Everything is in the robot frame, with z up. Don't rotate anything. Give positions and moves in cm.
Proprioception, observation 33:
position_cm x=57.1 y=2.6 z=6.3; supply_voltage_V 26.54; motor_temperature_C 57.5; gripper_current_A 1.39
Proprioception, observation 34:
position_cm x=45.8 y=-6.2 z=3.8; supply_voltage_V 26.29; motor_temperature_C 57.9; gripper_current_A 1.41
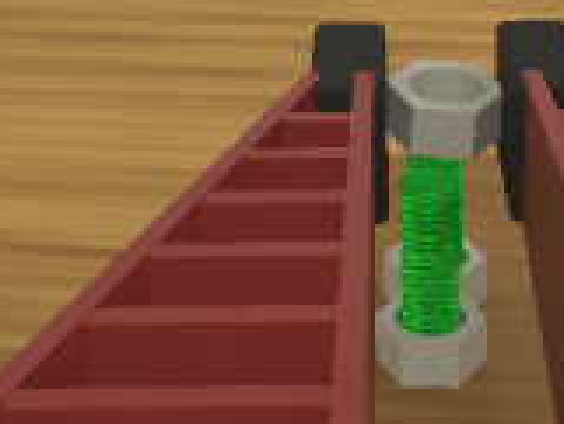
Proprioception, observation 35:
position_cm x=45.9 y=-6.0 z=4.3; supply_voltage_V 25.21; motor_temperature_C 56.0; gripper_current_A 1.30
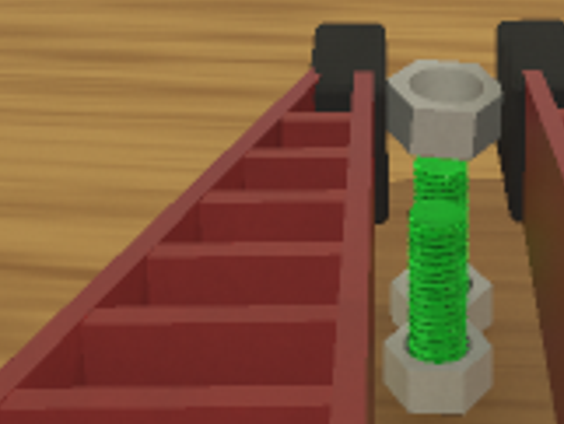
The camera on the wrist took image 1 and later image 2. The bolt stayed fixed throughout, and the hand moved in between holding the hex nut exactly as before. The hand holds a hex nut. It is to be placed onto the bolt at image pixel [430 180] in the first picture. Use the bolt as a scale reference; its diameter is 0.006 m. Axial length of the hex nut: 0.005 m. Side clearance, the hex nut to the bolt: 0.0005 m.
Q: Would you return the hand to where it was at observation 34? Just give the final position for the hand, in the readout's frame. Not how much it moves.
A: x=45.8 y=-6.2 z=3.8
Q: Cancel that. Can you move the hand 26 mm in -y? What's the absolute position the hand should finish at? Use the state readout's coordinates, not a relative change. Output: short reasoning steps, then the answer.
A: Now at x=45.9 y=-6.0 z=4.3
Move by x=0.0 y=-2.6 z=0.0
x: 45.9 + 0.0 = 45.9
y: -6.0 - 2.6 = -8.6
z: 4.3 + 0.0 = 4.3
So: x=45.9 y=-8.6 z=4.3
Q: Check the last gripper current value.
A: 1.30 A
